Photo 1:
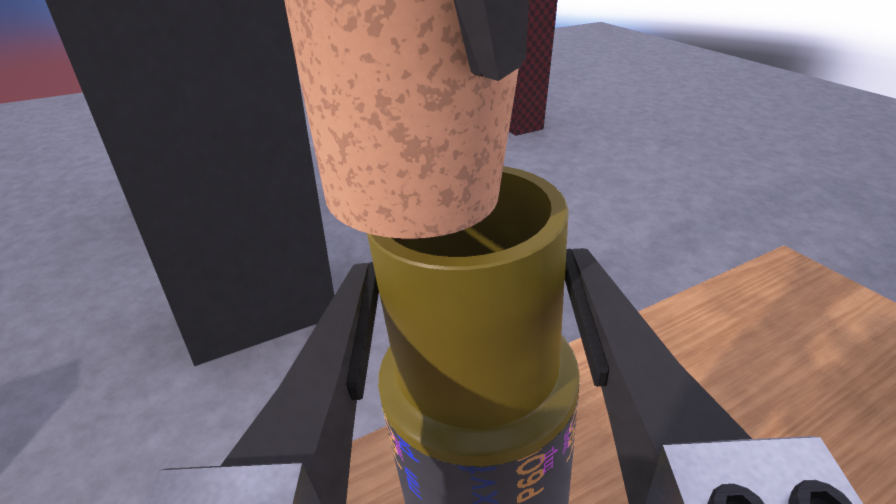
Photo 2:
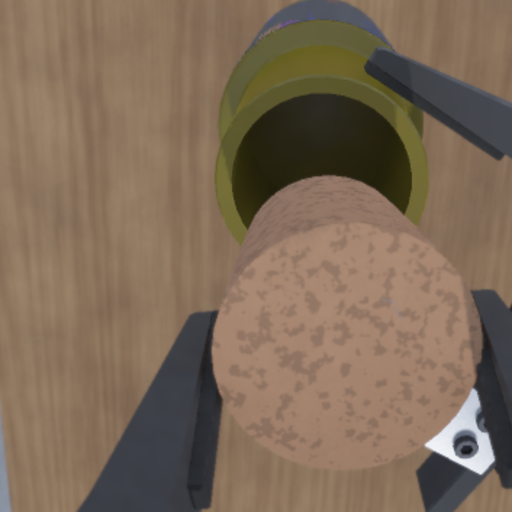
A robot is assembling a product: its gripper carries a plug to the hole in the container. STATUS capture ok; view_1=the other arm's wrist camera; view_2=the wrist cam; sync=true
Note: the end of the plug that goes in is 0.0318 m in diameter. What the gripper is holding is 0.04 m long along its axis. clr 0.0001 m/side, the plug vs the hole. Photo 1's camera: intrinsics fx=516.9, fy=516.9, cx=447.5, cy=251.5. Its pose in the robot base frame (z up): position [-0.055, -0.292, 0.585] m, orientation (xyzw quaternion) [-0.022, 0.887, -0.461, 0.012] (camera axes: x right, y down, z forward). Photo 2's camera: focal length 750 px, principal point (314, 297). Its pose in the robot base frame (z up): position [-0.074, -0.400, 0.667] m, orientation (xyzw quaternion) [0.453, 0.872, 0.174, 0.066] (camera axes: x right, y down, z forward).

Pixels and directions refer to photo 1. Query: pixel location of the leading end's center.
(412, 191)

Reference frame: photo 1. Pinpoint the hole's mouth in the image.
(465, 207)

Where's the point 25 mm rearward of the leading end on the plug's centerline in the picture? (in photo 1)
(408, 36)

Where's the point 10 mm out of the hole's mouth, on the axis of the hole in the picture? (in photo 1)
(461, 158)

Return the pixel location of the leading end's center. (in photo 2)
(327, 258)

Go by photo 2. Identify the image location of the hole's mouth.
(321, 184)

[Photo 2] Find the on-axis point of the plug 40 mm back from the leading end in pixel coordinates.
(348, 354)

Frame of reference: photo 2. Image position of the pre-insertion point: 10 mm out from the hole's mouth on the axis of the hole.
(321, 202)

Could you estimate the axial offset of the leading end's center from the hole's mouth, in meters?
0.0078 m

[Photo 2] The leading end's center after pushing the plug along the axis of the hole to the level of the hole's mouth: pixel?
(326, 242)

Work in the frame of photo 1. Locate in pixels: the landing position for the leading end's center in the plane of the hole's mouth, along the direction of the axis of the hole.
(417, 229)

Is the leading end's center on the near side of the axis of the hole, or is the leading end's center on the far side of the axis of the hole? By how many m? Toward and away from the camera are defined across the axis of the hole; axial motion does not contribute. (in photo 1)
Near side, 0.0062 m

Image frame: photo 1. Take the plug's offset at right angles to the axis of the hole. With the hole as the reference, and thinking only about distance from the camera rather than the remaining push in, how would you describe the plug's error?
Closer to the camera than the target

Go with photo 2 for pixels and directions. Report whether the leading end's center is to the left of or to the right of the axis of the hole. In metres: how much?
Right, 0.0007 m

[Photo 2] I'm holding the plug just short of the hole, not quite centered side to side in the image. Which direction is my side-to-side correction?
Leftward.
